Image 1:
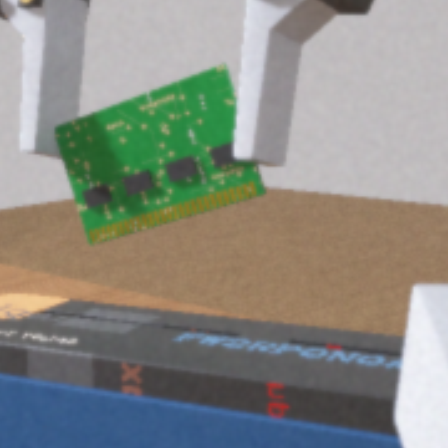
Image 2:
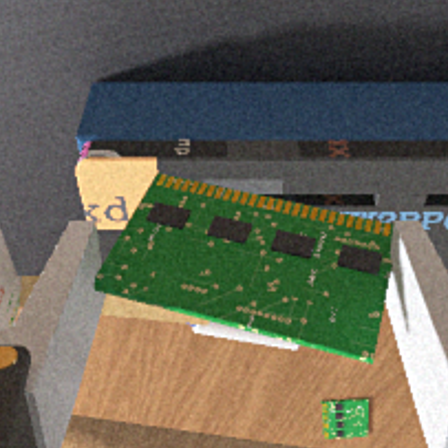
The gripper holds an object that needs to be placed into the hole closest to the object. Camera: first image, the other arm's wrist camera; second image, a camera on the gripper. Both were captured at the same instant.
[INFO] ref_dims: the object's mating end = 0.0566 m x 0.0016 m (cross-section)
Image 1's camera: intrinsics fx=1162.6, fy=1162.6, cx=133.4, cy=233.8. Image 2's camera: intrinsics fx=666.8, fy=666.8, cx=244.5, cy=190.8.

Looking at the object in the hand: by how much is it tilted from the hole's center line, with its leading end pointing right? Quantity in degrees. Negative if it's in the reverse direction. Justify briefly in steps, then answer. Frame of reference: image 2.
Leading end at (274, 199)
30 mm back along its center line: (232, 304)
If it were straight, that would be at (279, 307)
The difference has a component of 46.5 px left
At about 5.16 px/mm, that's 46.5 / 5.16 = 9.0 mm
Its rear end leans asin(9.0 / 30) = 17° that way, so its leading end points right
So: 17
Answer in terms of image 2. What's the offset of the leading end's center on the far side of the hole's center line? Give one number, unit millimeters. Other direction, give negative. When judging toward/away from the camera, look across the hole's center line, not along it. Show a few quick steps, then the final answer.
Image 2: leading end at (274, 199), hole at (268, 201)
Image 1: leading end at (173, 221), hole at (133, 321)
Let g be the gap along the axis, d the offset away from image 2's camera, and s the offset to the right in image 2
s ≈ 1.3 mm
In image 2 it looks -0.2 mm out along the axis: 0.69 g + 0.72 d = -0.2
In image 1 it looks 26.3 mm out along the axis: 0.97 g - 0.21 d - 0.12 s = 26.3
Solving: g = 22.5 mm, d = -21.9 mm
So: -21.9
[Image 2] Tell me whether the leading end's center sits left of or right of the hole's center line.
Right
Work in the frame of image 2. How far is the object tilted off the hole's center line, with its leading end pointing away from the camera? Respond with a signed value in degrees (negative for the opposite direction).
-1
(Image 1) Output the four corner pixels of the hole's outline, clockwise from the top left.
(35, 311), (43, 308), (241, 332), (233, 335)
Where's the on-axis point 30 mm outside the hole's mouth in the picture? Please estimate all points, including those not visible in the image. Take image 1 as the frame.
(129, 204)
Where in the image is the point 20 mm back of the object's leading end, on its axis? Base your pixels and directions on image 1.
(151, 149)
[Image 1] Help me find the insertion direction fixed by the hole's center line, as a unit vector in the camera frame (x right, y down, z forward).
[0.03, 0.98, 0.17]
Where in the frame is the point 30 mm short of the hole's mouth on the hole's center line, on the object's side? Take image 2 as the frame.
(271, 287)
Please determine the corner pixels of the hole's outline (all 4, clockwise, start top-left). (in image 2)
(159, 195), (377, 195), (375, 206), (161, 206)
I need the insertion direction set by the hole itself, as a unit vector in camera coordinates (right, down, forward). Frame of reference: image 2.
[0.00, -0.68, 0.73]
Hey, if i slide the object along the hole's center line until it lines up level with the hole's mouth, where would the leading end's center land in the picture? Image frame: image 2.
(271, 138)
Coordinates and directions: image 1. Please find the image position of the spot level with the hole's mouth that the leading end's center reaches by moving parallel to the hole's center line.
(176, 303)
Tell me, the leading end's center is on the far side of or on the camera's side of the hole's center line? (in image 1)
Far side
